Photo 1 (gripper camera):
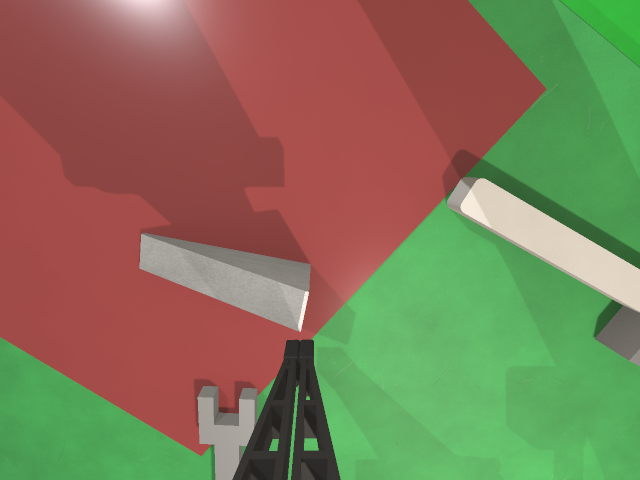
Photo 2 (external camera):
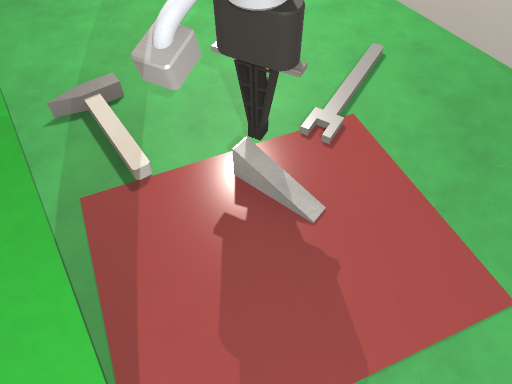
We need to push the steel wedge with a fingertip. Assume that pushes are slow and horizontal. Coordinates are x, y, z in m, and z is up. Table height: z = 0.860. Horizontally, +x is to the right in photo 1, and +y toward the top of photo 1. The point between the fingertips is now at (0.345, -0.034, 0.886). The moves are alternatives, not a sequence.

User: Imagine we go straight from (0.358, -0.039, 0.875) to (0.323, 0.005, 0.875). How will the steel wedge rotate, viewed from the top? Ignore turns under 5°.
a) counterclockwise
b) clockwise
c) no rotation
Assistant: a

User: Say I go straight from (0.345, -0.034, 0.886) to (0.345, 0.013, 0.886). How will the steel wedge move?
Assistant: It slides, and turns counterclockwise by about 30° (seen from above).

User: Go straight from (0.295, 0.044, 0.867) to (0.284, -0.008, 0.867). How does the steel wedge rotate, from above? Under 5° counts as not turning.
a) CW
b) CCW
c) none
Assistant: b

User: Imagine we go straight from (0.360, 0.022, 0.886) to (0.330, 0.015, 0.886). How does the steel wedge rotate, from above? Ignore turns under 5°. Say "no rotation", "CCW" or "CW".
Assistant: CW

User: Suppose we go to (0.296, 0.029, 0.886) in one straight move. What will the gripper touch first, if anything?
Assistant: The steel wedge

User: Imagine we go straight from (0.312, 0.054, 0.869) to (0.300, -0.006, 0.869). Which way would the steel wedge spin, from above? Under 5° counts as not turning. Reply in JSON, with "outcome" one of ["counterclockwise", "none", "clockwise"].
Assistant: {"outcome": "counterclockwise"}

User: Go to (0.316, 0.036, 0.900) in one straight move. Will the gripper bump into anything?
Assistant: Yes

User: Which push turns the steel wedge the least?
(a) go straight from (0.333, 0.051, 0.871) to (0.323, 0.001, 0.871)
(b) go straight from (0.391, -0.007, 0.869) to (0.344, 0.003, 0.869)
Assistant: (b)

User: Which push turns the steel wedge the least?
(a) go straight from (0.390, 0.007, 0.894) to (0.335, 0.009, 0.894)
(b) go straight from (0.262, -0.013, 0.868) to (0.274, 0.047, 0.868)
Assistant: (a)
